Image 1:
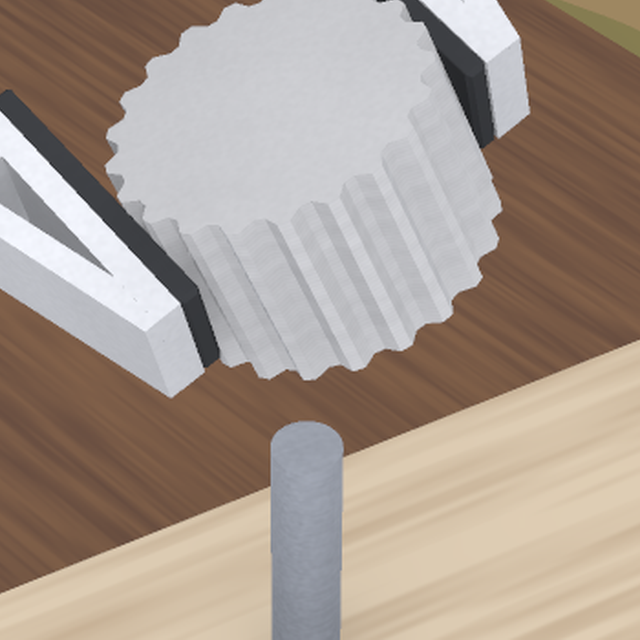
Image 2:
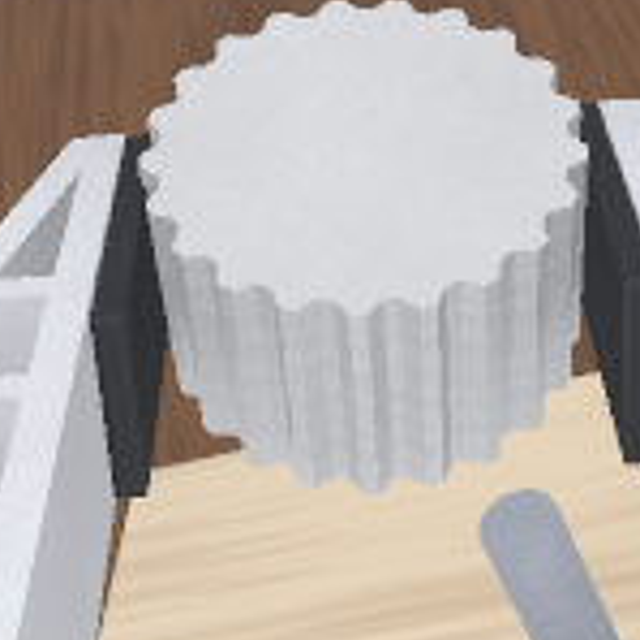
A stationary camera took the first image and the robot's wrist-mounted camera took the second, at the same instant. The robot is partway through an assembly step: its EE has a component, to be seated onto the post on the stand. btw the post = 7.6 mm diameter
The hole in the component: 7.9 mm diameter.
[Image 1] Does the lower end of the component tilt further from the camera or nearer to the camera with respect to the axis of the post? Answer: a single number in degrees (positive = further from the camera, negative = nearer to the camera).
3

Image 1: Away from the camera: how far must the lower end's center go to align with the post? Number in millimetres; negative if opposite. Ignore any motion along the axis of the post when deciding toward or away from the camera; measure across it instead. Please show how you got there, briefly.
Image 1: lower end at (341, 250), post at (306, 446)
Image 2: lower end at (374, 326), post at (518, 521)
Let g be the gap along the axis, d the offset away from image 1's camera, and s the offset to the right in image 1
s ≈ 3.3 mm
In image 1 it looks 19.5 mm out along the axis: 0.7 g + 0.71 d - 0.01 s = 19.5
In image 2 it looks 19.3 mm out along the axis: 0.71 g - 0.45 d + 0.54 s = 19.3
Solving: g = 25.9 mm, d = 2.0 mm
Answer: -2.0

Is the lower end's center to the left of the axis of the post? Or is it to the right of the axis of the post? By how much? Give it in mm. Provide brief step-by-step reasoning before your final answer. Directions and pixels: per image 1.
Lower end at (341, 250), post at (306, 446)
Gap along the axis ≈ 25.8 mm
Pushed straight on, it lands at (338, 434)
Its miss has a component of 31.5 px to the right
Scale that way ≈ 9.55 px/mm
Offset = 31.5 / 9.55 = 3.3 mm
Answer: Right, 3.3 mm
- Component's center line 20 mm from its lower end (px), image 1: (270, 111)
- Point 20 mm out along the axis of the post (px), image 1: (307, 306)
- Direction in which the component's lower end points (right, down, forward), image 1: [0.33, 0.68, 0.65]
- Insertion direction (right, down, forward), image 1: [-0.01, 0.76, 0.65]
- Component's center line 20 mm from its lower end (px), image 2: (362, 153)
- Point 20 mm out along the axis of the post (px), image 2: (442, 366)
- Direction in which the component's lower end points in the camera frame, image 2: [0.06, 0.68, 0.73]
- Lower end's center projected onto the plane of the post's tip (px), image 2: (477, 530)

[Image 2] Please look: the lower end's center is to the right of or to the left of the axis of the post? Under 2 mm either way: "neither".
Left
